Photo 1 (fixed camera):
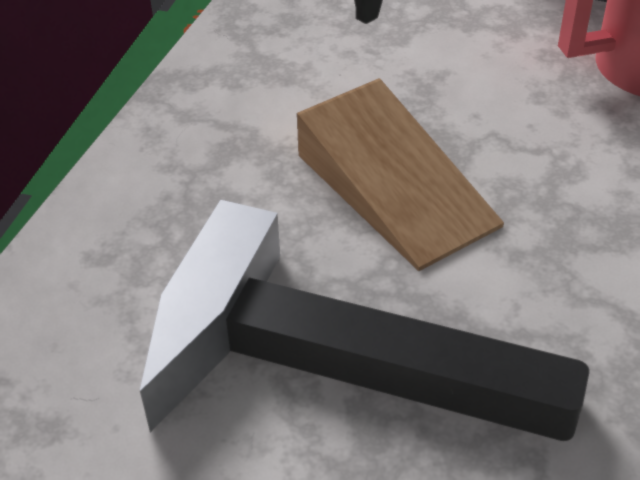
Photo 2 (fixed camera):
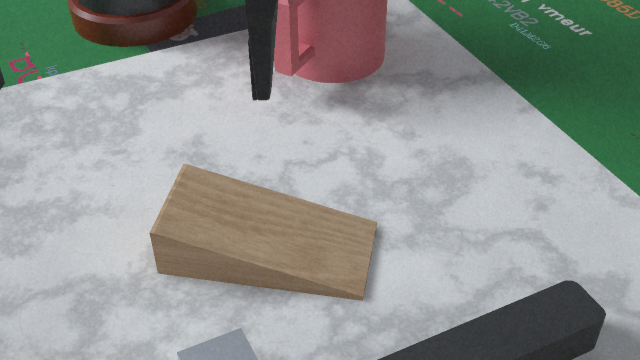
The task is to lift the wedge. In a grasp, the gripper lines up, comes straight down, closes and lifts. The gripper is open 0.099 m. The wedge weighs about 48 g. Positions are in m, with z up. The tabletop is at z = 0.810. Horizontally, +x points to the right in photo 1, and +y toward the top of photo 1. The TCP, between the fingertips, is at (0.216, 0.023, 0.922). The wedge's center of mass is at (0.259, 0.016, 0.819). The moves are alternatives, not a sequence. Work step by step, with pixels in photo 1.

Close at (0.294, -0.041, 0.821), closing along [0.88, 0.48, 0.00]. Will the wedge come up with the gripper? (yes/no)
Open fingertips: (369, 276) and (549, 200)
Their height above the table: 0.011 m
Way in: clear.
Between the pads: nothing. They close 0.008 m short of it.
Answer: no

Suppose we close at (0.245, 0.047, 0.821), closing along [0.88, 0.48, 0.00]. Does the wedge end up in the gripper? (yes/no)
Open fingertips: (265, 151) and (430, 92)
Their height above the table: 0.011 m
Way in: clear.
The fingers overlap it by 0.017 m from their tips.
Width at the pads: 0.051 m
Once gripped, the pads press on it head-on.
Weight: about 48 g
Center of mass: (380, 160), 0.035 m horizontally from the middle of where it's gripped
The pads can hold that.
Answer: yes
